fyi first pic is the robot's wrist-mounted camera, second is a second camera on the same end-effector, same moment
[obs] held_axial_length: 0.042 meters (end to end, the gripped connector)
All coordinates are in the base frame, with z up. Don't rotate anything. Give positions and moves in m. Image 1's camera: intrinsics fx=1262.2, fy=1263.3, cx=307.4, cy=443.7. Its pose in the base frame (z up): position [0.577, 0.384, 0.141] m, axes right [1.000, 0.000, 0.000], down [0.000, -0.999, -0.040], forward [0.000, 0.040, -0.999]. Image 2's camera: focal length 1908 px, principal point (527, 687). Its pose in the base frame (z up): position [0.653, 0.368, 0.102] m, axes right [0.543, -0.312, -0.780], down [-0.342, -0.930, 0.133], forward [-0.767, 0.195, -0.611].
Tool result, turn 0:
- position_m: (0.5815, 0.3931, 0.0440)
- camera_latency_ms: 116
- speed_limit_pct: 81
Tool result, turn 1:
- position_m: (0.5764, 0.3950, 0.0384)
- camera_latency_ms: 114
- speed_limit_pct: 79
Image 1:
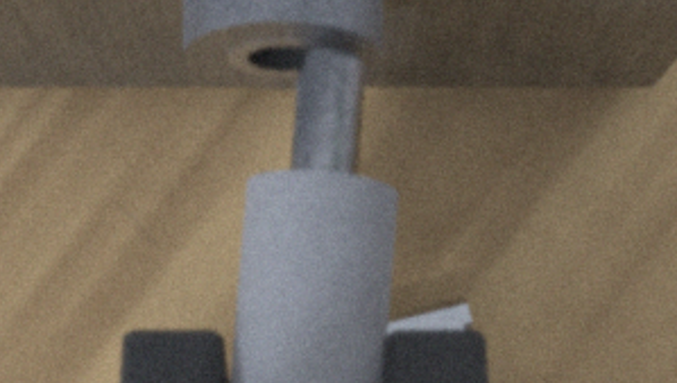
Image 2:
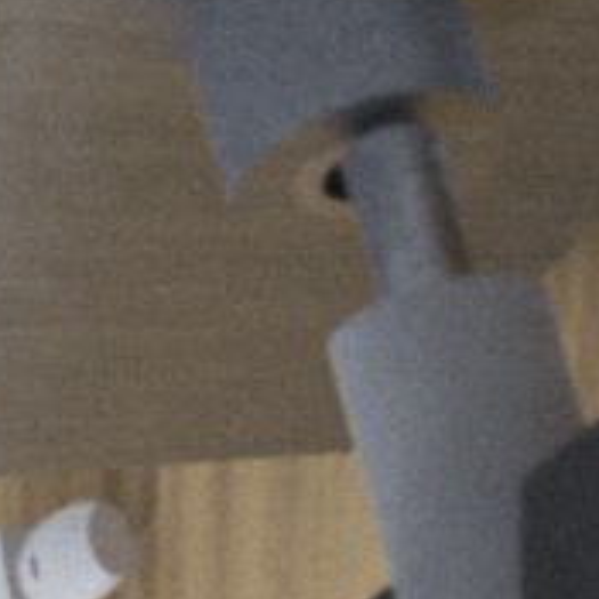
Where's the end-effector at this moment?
(0.5764, 0.3950, 0.0384)
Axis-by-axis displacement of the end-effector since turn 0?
(-0.0051, 0.0019, -0.0056)
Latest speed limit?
79%
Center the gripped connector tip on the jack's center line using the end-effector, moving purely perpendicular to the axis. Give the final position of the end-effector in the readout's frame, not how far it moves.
(0.5723, 0.3950, 0.0368)
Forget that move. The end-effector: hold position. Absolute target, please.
(0.5764, 0.3950, 0.0384)
